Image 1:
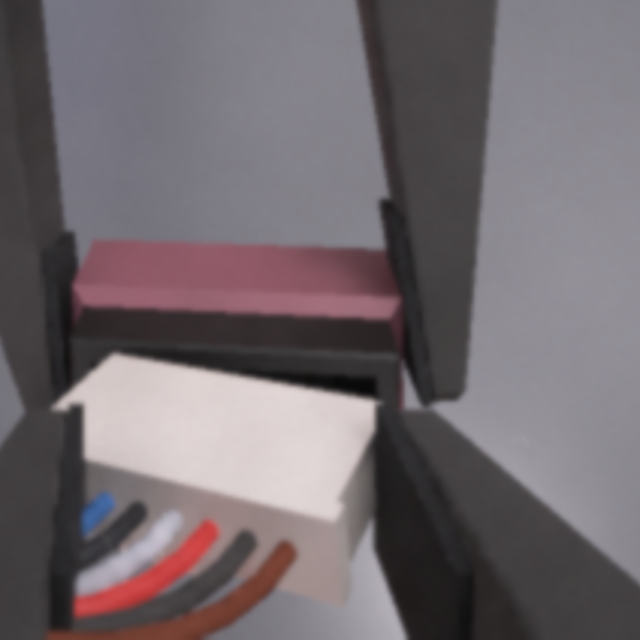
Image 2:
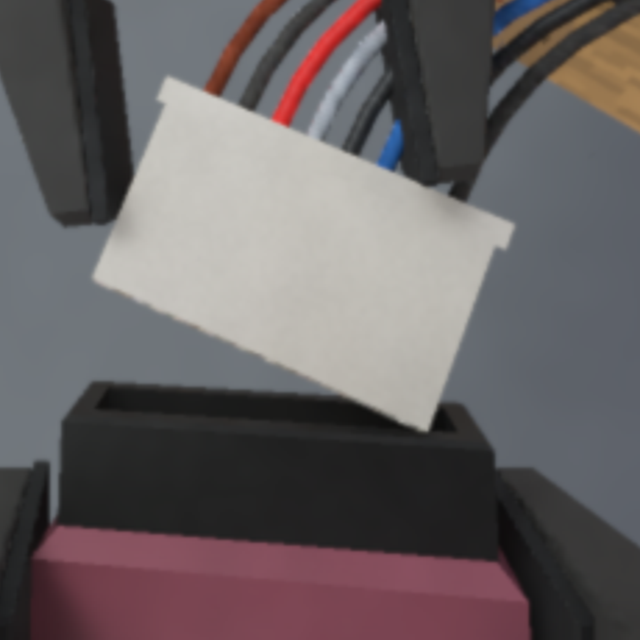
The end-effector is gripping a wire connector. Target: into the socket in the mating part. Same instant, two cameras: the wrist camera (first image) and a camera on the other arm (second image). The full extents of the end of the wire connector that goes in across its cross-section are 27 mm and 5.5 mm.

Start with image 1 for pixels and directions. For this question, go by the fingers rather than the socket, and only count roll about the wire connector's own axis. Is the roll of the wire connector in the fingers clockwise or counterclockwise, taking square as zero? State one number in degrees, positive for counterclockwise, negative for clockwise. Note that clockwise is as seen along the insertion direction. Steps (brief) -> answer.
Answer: Across its leading end, its midline runs from [117, 380] to [392, 434]
Square in the fingers, that would run from [116, 365] to [393, 452]
So it's rolled about 7° counterclockwise
So: 7
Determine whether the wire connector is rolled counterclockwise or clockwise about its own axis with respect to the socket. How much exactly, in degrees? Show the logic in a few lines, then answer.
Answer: Across its leading end, its midline runs from [117, 380] to [392, 434]
Matched to the socket, that would run from [116, 369] to [393, 447]
So it's rolled about 5° counterclockwise
So: counterclockwise, 5 degrees
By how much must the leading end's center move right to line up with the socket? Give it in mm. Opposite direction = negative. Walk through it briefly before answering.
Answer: Leading end at [244, 405], socket at [231, 399]
Gap along the axis ≈ 5.1 mm
Pushed straight in, it lands at [245, 376]
Its miss has a component of 13.0 px right
Scale that way ≈ 10.53 px/mm
Offset = 13.0 / 10.53 = 1.2 mm
So: -1.2
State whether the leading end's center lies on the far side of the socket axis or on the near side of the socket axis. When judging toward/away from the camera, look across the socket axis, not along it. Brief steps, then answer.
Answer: Image 1: leading end at [244, 405], socket at [231, 399]
Image 2: leading end at [253, 346], socket at [271, 408]
Let g be the gap along the axis, d the offset away from image 1's camera, and s the offset to the right in image 1
s ≈ 1.2 mm
In image 1 it looks 0.3 mm out along the axis: 0.49 g + 0.87 d - 0.01 s = 0.3
In image 2 it looks 4.2 mm out along the axis: 0.96 g + 0.28 d + 0.02 s = 4.2
Solving: g = 5.1 mm, d = -2.5 mm
So: near side
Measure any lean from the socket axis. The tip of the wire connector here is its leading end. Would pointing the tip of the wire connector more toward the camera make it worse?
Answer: Yes
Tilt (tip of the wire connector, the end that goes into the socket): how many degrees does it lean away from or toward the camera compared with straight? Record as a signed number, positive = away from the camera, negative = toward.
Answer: -3°
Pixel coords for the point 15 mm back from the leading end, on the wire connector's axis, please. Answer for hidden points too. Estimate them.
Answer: [167, 502]
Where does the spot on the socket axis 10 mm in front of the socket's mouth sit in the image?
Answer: [226, 462]
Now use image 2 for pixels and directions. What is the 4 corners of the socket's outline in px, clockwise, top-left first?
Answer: [108, 387], [444, 407], [458, 433], [93, 409]
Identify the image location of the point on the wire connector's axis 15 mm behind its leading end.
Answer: [324, 166]
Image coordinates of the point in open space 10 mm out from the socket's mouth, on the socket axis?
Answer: [272, 277]
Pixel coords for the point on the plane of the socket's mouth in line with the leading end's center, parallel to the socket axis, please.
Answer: [252, 417]
